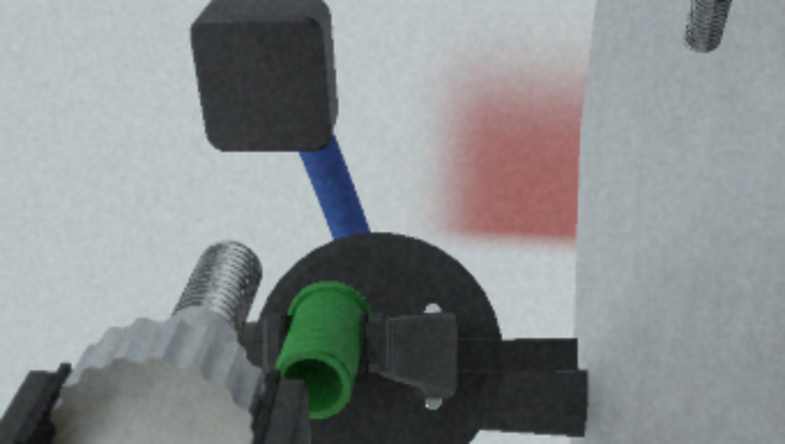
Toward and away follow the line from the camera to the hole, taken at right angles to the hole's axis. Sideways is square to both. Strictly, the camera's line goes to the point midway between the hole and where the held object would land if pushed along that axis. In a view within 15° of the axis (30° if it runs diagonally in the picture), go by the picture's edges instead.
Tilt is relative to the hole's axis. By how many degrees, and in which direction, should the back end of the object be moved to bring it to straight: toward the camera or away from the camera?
5°, toward the camera
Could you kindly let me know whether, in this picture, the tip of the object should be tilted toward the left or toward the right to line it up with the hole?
The tip should be tilted toward the right.
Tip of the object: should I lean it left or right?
Right.
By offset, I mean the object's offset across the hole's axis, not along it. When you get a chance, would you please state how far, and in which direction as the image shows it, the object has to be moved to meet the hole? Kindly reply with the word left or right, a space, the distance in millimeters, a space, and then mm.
right 19.2 mm
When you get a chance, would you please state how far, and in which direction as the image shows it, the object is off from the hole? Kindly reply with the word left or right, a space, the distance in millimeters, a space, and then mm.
left 19.2 mm
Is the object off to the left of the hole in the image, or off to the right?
It's off to the left.
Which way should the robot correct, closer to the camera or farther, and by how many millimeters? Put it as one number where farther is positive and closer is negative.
+21.0 mm
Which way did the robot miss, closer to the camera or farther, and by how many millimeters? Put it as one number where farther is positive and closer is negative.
-21.0 mm
